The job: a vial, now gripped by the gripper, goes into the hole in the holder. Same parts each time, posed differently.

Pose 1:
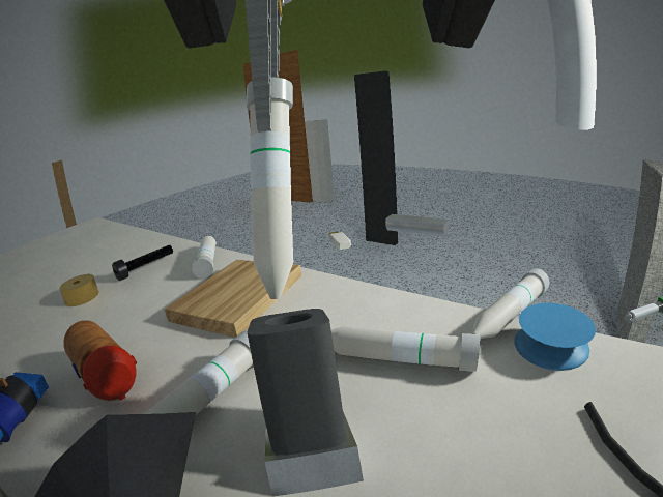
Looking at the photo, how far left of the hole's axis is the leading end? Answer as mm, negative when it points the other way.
4.7
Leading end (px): (275, 298)
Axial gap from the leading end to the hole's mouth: 9.7 mm

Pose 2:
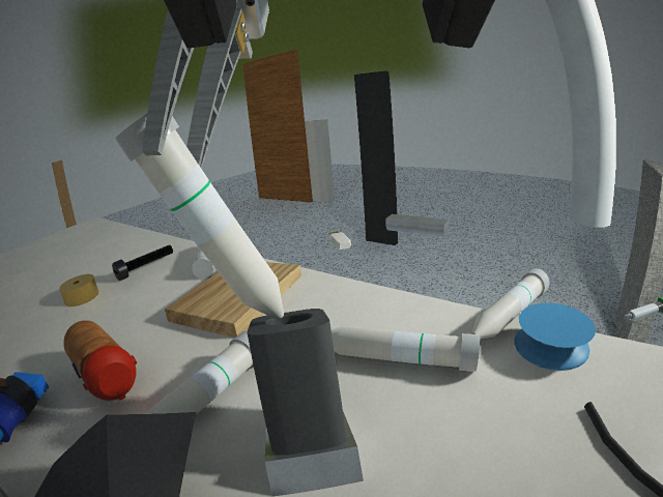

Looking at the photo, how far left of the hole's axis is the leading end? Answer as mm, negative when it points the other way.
4.0
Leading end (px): (279, 315)
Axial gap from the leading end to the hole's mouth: 2.4 mm

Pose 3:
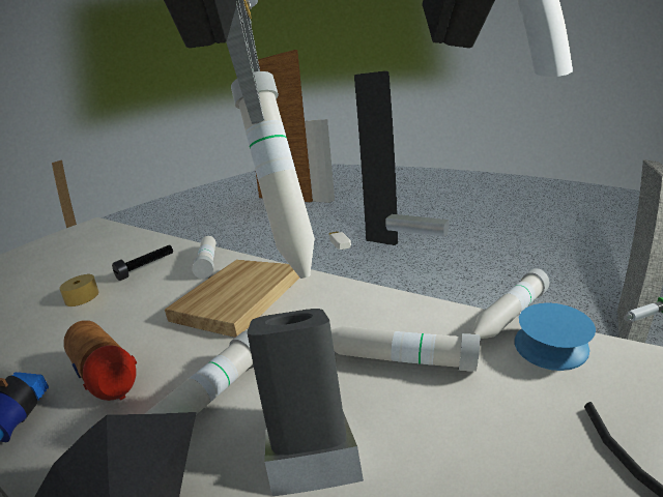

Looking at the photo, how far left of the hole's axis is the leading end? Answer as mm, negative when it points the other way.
-10.5
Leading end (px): (305, 277)
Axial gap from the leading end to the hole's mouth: 17.1 mm

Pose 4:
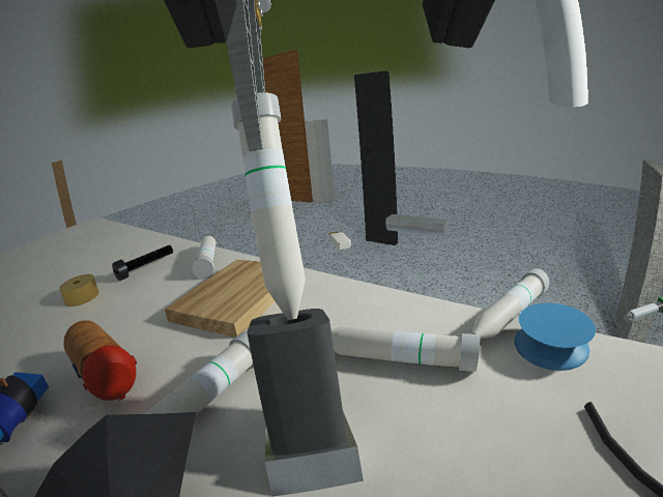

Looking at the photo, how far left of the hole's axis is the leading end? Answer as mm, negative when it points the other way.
-1.5
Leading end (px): (292, 318)
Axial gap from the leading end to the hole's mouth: 0.2 mm
